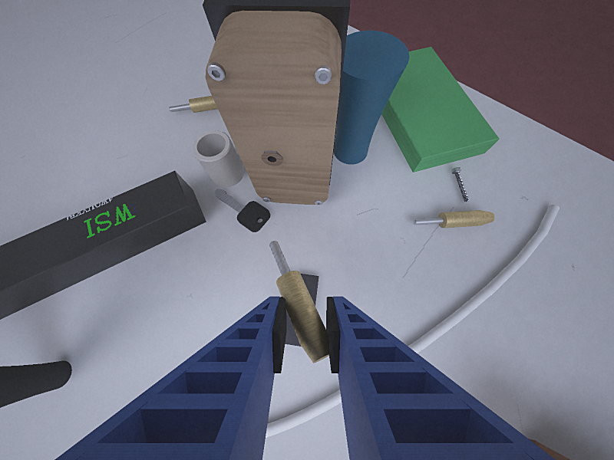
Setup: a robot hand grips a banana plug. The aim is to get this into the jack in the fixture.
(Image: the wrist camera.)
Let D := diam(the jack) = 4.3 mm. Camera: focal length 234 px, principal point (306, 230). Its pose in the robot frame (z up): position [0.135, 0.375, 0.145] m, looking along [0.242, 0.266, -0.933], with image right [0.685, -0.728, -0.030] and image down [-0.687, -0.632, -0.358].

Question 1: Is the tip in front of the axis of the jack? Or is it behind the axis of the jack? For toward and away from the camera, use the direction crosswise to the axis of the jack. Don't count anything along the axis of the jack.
Behind
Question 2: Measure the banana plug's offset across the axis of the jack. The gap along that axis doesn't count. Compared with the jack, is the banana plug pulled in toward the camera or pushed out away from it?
Pushed out
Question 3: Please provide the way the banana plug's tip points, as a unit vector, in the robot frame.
[0.36, 0.91, -0.21]
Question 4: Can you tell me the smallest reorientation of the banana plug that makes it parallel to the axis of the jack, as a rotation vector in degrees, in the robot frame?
[8, -10, -29]
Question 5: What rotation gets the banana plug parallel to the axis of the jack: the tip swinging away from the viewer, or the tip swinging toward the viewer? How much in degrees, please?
Toward, 20.8°
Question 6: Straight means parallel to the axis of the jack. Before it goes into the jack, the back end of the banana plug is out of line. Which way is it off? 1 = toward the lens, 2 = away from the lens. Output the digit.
1
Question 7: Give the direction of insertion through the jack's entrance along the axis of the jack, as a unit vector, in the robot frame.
[0.78, 0.62, 0.00]
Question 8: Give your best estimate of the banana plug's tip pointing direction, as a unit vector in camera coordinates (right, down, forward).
[-0.41, -0.75, 0.53]
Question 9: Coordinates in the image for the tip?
(273, 242)
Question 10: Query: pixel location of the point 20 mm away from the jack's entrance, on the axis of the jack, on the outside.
(265, 196)
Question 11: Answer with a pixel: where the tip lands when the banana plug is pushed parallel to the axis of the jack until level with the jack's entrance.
(283, 167)
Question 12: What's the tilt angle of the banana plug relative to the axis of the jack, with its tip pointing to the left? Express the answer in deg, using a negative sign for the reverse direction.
25.0
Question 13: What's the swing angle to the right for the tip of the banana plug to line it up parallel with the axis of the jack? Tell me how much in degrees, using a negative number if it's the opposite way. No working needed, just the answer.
25.0
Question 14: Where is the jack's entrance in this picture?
(272, 159)
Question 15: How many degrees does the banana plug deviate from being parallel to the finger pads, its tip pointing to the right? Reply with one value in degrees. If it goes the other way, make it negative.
-24.0
